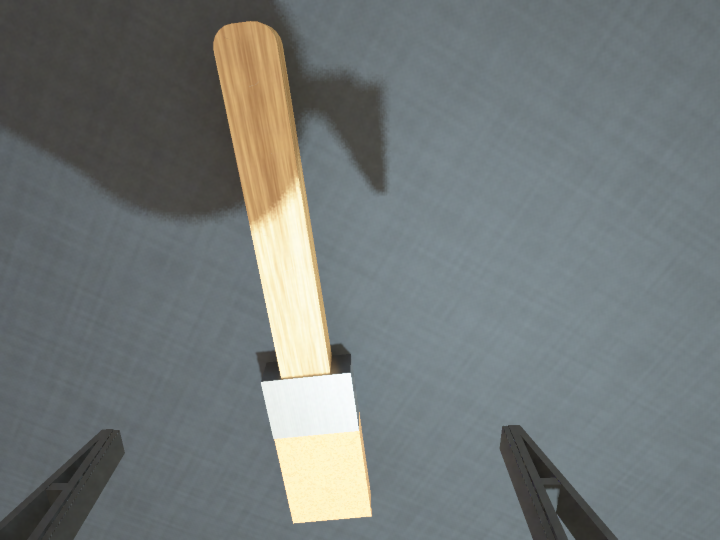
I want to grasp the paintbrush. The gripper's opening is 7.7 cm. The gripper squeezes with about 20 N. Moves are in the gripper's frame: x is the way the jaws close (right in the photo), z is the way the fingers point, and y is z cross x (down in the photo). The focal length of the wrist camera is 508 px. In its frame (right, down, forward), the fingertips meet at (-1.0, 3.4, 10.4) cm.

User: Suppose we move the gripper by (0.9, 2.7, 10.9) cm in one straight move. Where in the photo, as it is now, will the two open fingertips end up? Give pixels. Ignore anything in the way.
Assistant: (265, 313) and (447, 311)

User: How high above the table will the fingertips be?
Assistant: -2.4 cm

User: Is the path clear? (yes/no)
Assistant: no
